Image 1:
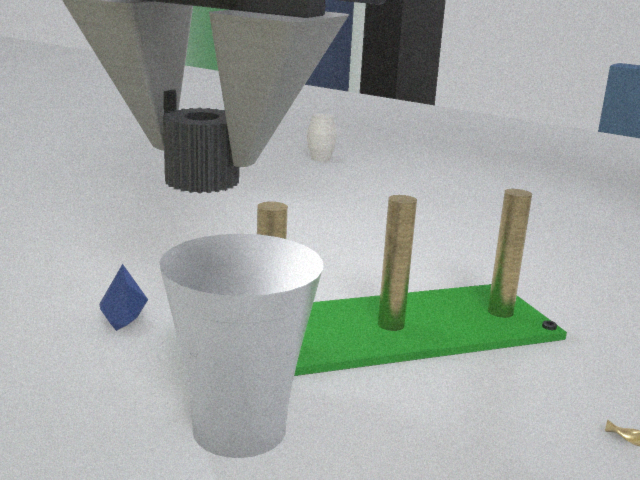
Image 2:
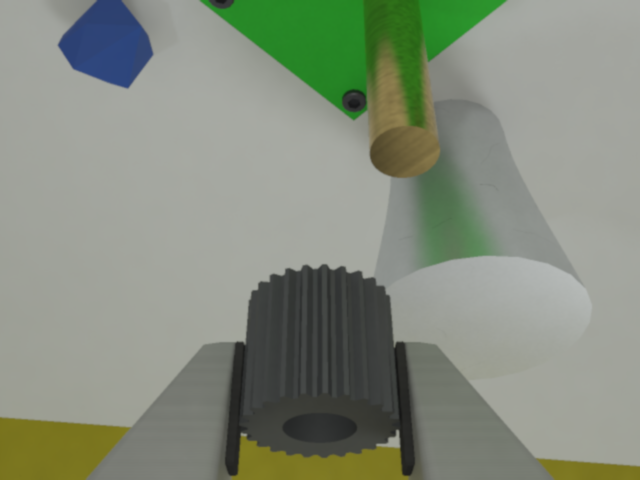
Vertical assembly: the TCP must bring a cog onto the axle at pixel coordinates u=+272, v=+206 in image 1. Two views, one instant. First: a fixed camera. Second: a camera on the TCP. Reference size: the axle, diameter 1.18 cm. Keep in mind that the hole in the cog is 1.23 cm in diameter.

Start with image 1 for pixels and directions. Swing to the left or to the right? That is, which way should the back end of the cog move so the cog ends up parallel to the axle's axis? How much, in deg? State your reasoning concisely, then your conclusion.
Leading end at (202, 181)
20 mm back along its center line: (201, 126)
If it were straight, that would be at (202, 126)
The difference has a component of 0.2 px to the left
At about 2.9 px/mm, that's 0.2 / 2.9 = 0.1 mm
Its back end leans asin(0.1 / 20) = 0° that way
=> 0 deg
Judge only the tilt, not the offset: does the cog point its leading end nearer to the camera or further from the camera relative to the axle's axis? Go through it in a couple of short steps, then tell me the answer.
Leading end at (202, 181)
20 mm back along its center line: (201, 126)
If it were straight, that would be at (202, 126)
The difference has a component of 0.5 px nearer to the camera
At about 0.61 px/mm, that's 0.5 / 0.61 = 0.8 mm
Its back end leans asin(0.8 / 20) = 2° that way, so its leading end points further from the camera
=> further
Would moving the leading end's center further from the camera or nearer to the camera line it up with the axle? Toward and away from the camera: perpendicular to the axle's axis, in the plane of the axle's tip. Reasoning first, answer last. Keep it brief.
Image 1: leading end at (202, 181), axle at (272, 206)
Image 2: leading end at (319, 305), axle at (404, 152)
Let g be the gap along the axis, d the offset away from image 1's camera, and s the offset to the right in image 1
s ≈ -26.1 mm
In image 1 it looks 8.1 mm out along the axis: 0.95 g + 0.31 d + 0.01 s = 8.1
In image 2 it looks 26.3 mm out along the axis: 0.68 g - 0.67 d - 0.3 s = 26.3
Solving: g = 13.4 mm, d = -14.0 mm
=> further
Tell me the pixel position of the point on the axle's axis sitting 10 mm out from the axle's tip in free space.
(273, 181)
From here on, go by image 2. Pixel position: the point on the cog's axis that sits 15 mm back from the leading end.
(319, 379)
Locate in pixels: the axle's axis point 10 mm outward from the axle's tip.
(408, 195)
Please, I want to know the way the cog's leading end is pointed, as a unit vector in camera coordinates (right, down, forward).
[0.00, -0.78, 0.62]
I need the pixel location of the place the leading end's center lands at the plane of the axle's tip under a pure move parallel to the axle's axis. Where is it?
(321, 249)
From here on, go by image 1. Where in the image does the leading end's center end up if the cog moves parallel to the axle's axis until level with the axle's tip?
(202, 216)
